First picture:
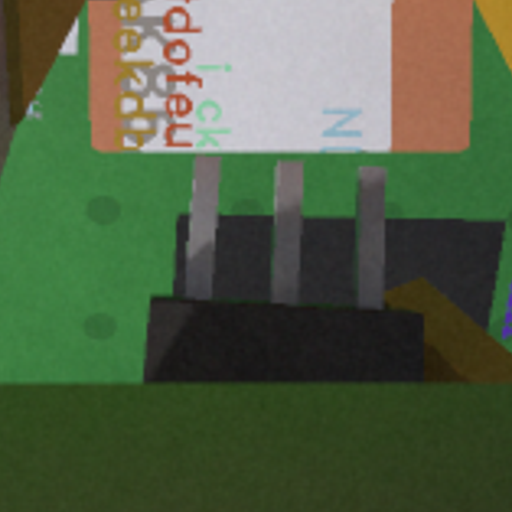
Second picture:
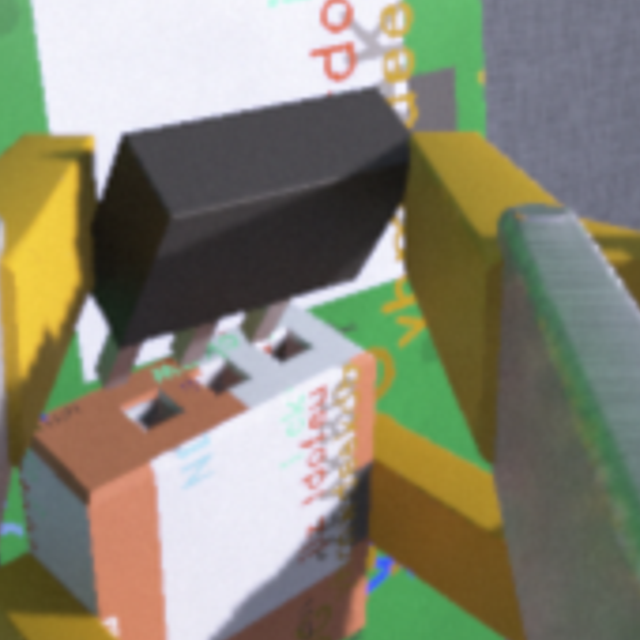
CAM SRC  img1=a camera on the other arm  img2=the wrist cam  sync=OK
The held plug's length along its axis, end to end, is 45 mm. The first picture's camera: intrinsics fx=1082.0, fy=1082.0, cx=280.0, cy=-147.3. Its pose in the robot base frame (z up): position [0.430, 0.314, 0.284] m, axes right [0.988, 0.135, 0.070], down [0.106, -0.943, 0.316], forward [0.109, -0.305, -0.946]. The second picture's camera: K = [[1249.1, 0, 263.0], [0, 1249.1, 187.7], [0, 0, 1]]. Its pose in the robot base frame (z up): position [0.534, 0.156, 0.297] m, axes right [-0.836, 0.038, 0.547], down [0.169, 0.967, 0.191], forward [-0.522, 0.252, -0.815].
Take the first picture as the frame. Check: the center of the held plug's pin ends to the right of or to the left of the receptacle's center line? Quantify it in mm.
right, 5.1 mm
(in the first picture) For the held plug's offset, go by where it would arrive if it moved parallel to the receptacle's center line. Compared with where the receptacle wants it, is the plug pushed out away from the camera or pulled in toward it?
Pushed out
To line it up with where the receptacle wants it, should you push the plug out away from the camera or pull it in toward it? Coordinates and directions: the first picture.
Pull in
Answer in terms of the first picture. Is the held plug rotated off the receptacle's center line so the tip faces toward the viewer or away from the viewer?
away
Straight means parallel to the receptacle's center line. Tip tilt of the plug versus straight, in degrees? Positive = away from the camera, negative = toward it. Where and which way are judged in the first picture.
+26°
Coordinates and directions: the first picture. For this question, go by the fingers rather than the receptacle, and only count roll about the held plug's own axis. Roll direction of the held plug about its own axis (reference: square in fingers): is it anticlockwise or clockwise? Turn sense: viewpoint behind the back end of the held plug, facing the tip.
anticlockwise
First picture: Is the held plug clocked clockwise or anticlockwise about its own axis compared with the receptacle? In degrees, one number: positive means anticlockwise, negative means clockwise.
-6
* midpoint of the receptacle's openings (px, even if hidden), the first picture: [255, 129]
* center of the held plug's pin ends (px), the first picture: [290, 162]
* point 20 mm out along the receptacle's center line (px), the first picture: [255, 262]
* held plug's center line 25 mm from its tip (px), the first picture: [280, 350]
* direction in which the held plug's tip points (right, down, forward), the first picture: [0.05, -0.94, 0.34]
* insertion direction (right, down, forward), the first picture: [0.00, -1.00, -0.09]
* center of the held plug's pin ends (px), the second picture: [184, 353]
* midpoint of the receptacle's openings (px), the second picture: [220, 375]
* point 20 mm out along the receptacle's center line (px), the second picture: [216, 261]
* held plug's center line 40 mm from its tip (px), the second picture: [269, 173]
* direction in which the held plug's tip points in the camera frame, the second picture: [-0.30, 0.64, 0.71]
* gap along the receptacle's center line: 5.5 mm
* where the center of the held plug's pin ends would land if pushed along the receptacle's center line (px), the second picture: [186, 384]
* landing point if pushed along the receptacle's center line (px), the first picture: [290, 125]
